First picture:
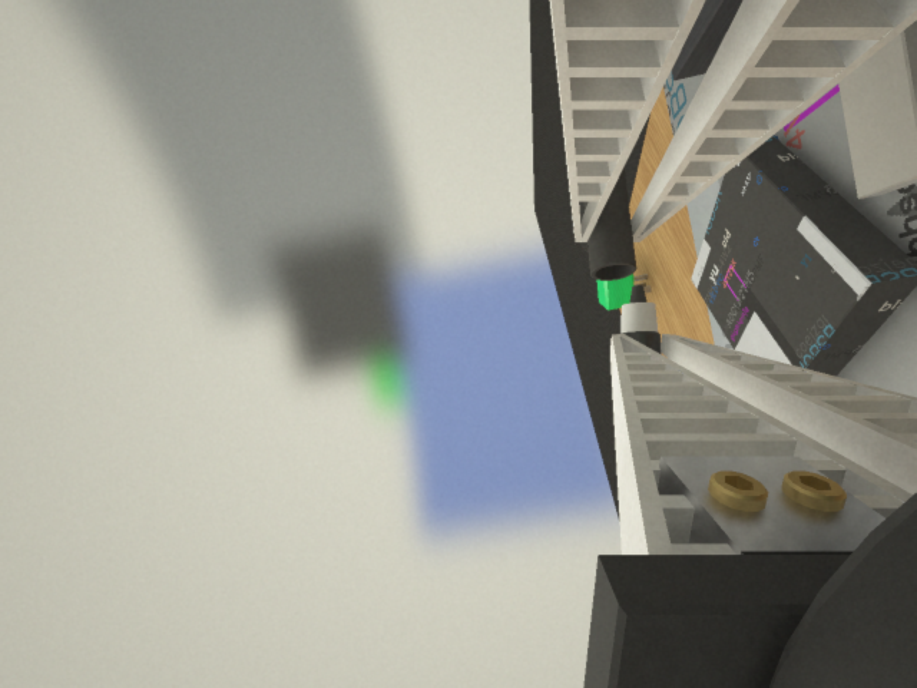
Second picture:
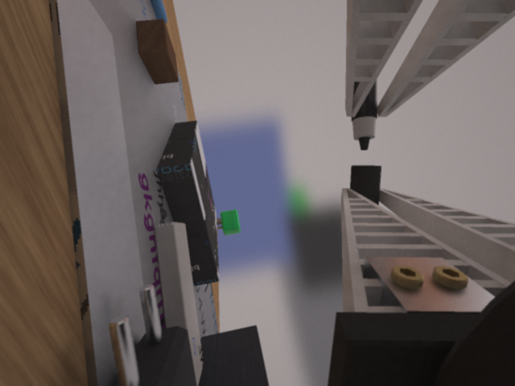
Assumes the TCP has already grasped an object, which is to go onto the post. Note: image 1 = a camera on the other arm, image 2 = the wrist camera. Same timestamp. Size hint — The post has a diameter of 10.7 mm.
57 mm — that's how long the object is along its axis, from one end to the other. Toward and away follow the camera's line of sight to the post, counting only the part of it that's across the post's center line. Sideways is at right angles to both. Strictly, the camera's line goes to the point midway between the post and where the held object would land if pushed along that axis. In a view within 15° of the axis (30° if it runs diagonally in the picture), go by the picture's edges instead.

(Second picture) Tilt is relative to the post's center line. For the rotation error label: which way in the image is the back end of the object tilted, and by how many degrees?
Left, 3.9°
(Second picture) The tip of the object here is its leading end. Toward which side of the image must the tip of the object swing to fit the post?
Left
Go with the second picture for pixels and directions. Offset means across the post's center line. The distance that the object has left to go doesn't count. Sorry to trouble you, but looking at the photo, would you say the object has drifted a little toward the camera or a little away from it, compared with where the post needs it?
away
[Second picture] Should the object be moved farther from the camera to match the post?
No
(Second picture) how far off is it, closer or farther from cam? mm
farther, 9 mm
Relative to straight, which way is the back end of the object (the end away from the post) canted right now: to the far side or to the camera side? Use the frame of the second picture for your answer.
Far side
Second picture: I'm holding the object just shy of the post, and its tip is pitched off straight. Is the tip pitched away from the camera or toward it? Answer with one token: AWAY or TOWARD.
TOWARD
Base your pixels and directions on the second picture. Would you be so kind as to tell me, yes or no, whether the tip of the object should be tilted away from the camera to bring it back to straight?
Yes
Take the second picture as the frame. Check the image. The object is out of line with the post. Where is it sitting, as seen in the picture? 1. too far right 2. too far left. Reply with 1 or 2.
1
